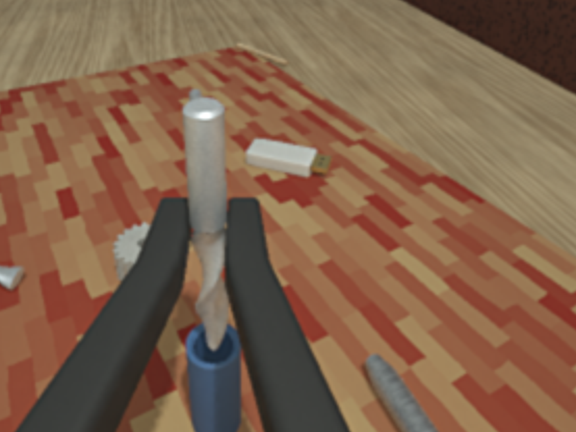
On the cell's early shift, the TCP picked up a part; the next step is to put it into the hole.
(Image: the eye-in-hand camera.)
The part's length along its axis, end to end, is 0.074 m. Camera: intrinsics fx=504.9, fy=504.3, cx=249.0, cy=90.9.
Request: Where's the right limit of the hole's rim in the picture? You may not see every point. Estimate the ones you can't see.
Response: (232, 340)
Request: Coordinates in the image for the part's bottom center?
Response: (213, 335)
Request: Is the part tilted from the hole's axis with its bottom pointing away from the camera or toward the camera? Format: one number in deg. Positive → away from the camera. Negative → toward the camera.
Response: 0
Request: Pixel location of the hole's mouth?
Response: (213, 342)
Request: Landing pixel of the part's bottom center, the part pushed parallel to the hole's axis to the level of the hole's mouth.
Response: (213, 345)
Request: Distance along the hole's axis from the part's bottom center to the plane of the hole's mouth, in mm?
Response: 4 mm
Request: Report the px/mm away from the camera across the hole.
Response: 3.0
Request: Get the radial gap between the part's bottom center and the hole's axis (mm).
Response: 1 mm
